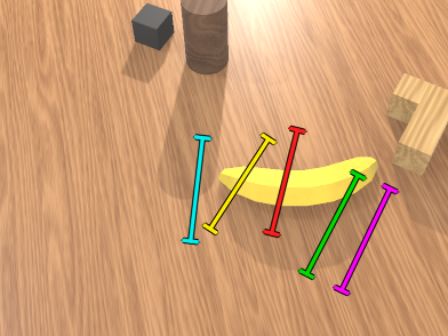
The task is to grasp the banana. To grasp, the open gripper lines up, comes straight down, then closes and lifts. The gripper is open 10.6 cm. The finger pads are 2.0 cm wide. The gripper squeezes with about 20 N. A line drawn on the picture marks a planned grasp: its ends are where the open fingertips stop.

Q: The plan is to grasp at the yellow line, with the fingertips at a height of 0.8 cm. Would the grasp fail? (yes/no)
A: no
